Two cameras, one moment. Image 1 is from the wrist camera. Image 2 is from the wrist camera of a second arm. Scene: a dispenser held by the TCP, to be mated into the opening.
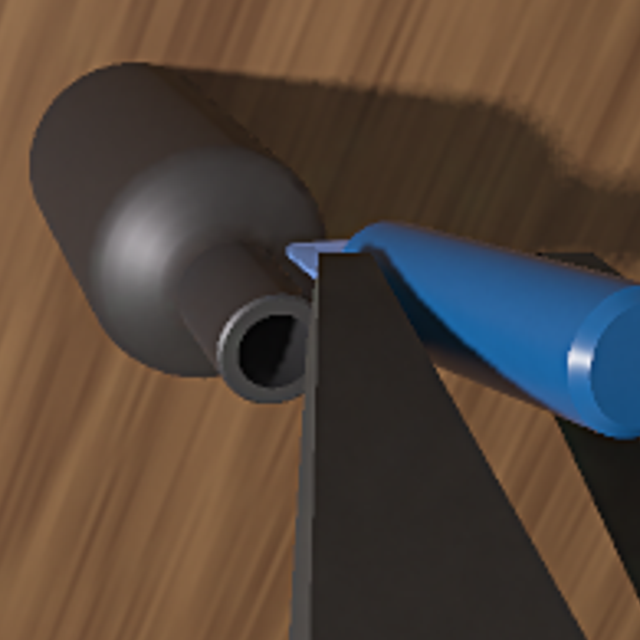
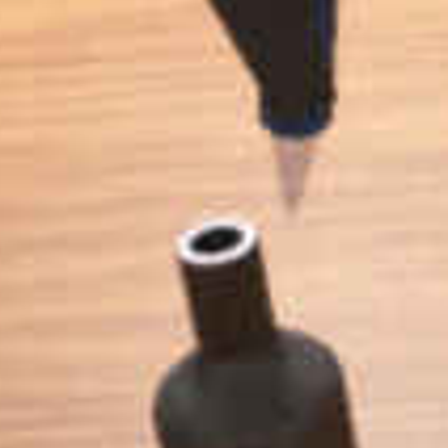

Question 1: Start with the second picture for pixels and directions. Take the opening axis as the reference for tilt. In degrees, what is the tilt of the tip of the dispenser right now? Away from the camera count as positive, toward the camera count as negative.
+9°

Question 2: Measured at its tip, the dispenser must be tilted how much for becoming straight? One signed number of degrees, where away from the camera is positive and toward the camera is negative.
-9°

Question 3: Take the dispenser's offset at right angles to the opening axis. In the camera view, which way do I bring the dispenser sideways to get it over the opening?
To the left

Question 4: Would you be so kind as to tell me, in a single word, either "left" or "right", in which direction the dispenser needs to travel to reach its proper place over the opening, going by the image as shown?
left

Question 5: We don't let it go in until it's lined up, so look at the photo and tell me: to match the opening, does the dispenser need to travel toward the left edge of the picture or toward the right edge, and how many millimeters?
Toward the left edge, 11 mm

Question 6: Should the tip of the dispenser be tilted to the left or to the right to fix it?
The tip should be tilted to the right.
